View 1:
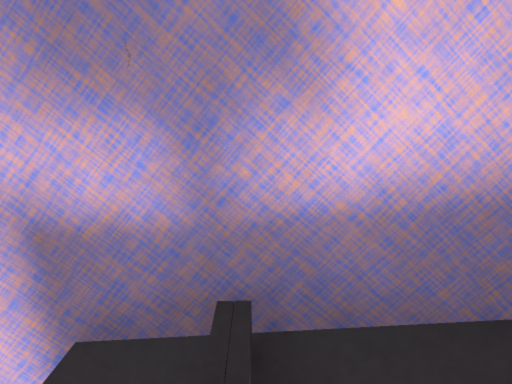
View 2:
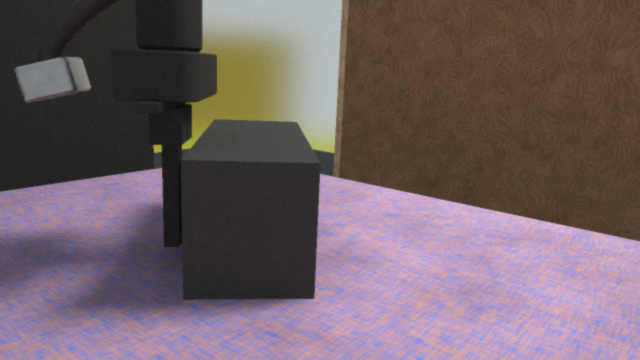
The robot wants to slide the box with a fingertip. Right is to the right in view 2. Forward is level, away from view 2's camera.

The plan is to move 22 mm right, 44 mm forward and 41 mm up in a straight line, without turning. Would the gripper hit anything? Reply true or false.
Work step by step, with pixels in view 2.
Path of the gripper's tip: (173, 244) to (216, 176)
Height above the table: 7 mm to 49 mm
After 28 mm, a finger hits the box at (202, 190).
Answer: true
